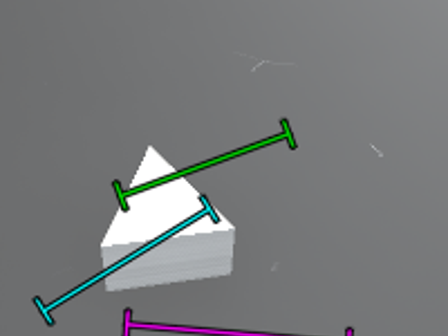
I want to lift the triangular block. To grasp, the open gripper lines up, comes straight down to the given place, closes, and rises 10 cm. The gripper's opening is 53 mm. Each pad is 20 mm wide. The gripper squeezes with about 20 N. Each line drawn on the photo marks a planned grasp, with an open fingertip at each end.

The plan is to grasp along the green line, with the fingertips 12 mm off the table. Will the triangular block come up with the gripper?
No
